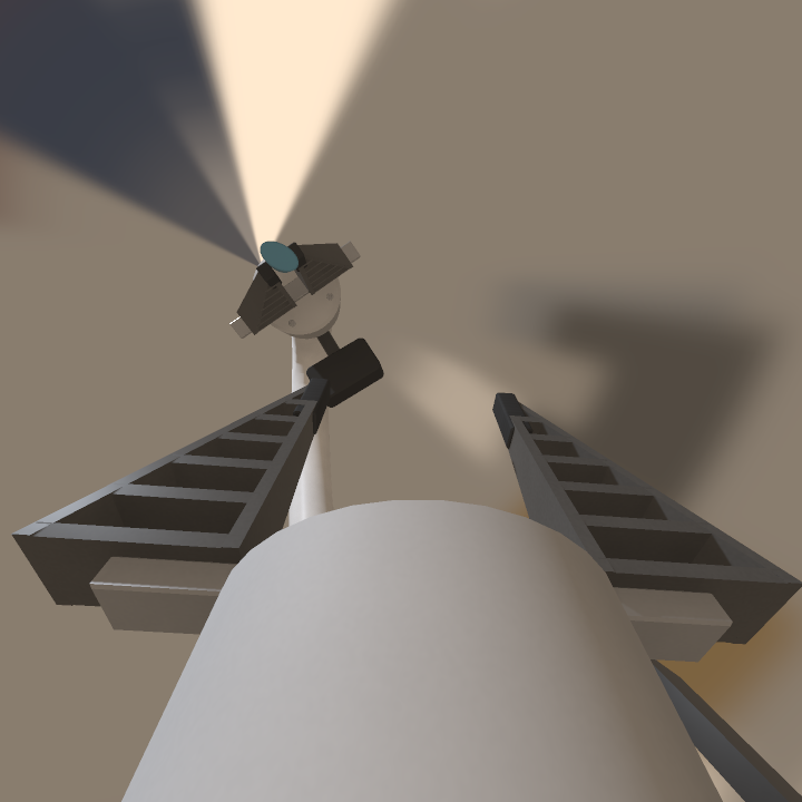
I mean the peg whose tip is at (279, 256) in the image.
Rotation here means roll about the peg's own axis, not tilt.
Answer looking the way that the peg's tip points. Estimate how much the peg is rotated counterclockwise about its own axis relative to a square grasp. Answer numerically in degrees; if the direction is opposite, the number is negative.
-29
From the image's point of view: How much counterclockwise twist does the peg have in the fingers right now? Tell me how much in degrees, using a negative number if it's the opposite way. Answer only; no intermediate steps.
29
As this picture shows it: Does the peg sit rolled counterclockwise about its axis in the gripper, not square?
yes
